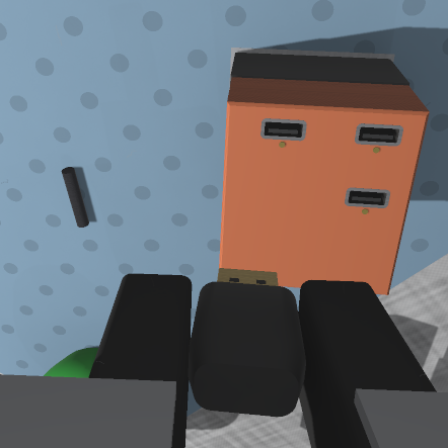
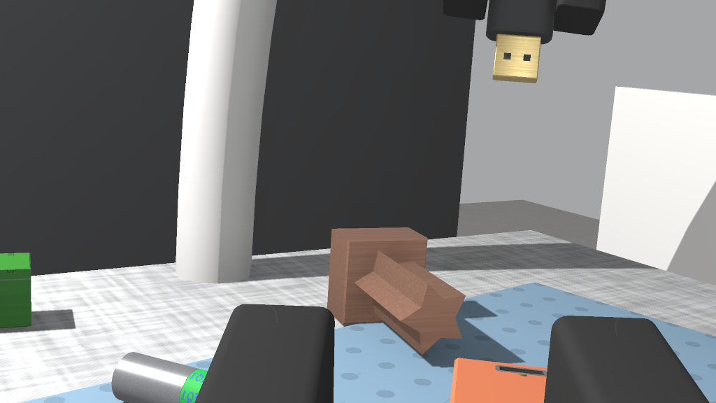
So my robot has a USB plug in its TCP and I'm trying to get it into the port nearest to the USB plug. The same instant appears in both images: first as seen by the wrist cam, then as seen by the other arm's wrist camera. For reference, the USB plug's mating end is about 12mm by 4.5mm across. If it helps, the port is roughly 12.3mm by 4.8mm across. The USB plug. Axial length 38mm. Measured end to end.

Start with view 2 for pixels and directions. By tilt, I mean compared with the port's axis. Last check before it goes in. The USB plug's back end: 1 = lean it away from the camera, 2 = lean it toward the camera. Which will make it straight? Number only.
2

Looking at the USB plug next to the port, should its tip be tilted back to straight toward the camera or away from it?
Its tip should be tilted back away from the camera.

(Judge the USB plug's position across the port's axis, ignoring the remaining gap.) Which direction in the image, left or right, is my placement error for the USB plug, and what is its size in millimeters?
Left, 9.2 mm

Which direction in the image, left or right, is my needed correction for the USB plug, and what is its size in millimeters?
Right, 9.2 mm

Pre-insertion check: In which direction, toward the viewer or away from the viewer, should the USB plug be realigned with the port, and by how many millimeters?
Away from the viewer, 4.2 mm

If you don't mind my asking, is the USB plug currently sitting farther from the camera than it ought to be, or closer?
closer

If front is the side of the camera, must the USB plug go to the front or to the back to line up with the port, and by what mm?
To the back, 4.2 mm.
